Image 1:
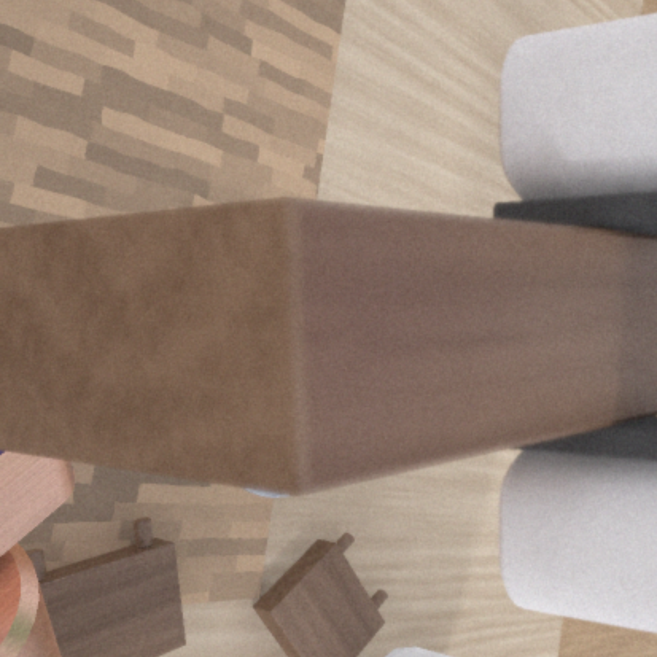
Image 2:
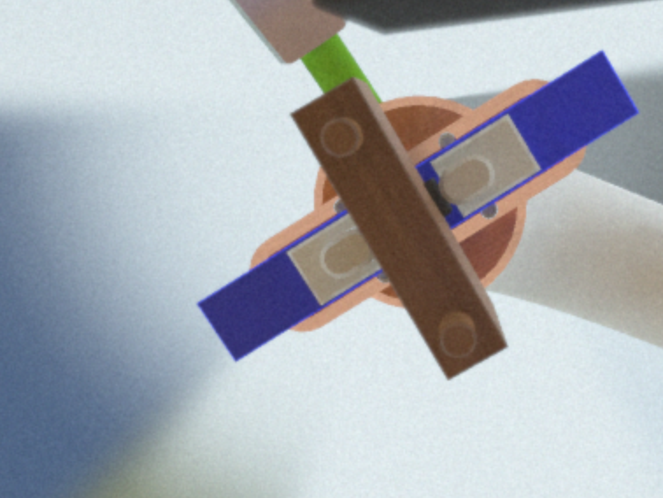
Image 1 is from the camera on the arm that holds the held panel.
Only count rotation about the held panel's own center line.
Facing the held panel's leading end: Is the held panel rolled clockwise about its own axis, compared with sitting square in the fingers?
Yes
